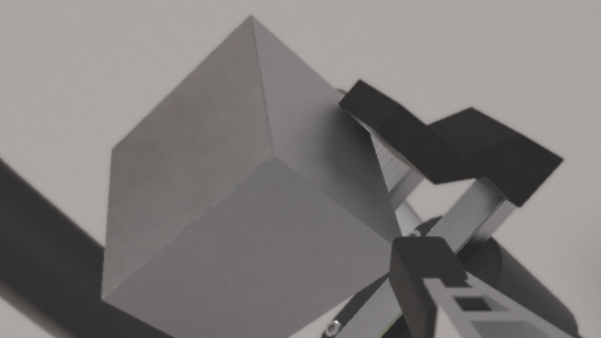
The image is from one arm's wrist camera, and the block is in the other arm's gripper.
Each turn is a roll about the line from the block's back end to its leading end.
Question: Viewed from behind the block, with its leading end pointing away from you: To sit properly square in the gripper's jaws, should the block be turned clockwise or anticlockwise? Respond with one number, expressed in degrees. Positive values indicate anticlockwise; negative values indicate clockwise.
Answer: -22
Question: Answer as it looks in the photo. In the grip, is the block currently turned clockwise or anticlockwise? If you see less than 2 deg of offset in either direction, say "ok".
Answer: Clockwise
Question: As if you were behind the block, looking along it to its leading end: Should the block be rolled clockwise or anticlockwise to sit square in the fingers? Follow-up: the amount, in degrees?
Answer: 22 deg clockwise
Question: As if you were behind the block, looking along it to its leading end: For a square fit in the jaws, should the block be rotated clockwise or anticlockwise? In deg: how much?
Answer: 22 deg clockwise
